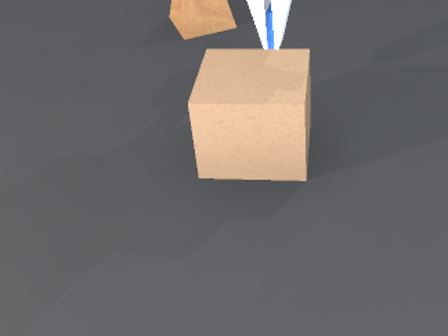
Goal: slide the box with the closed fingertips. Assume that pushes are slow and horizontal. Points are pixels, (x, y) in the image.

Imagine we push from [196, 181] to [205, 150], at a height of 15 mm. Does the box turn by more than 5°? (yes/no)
yes
